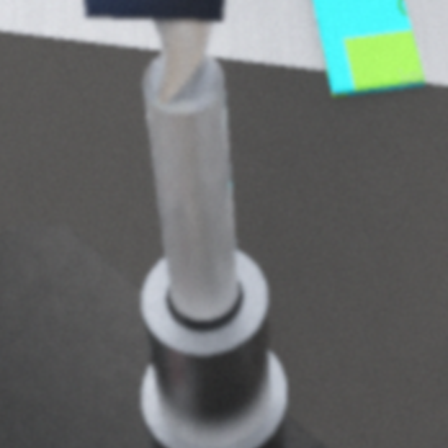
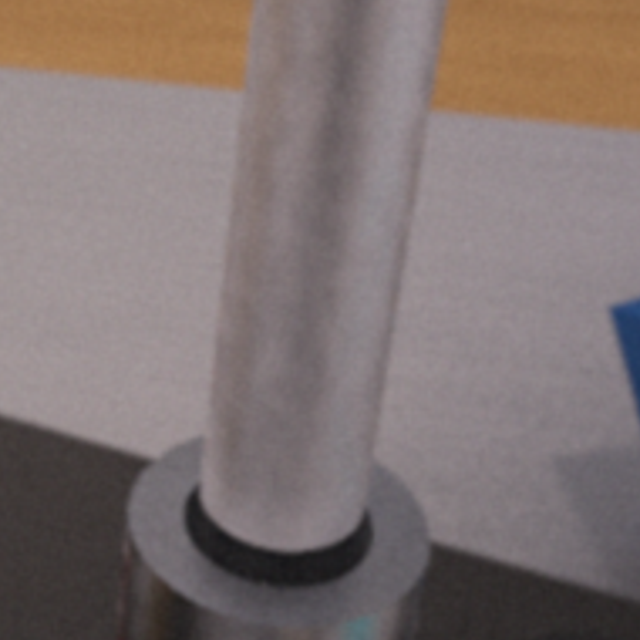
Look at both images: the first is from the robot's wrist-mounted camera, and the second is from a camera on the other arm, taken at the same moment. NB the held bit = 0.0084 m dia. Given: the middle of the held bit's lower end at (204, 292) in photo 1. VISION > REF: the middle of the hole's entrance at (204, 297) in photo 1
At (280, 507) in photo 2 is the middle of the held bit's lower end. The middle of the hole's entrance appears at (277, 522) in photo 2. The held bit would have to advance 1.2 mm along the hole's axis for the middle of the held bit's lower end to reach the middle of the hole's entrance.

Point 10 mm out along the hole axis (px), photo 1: (200, 254)
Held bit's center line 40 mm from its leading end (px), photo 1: (185, 97)
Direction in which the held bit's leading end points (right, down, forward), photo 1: [0.01, 0.65, 0.76]
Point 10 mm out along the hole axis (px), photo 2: (298, 375)
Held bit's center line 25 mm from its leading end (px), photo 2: (335, 105)
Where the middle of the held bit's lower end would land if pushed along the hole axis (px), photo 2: (277, 523)
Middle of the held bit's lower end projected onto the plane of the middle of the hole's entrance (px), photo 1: (205, 297)
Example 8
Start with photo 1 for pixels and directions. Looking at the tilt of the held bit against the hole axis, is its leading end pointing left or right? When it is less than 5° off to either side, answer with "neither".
neither
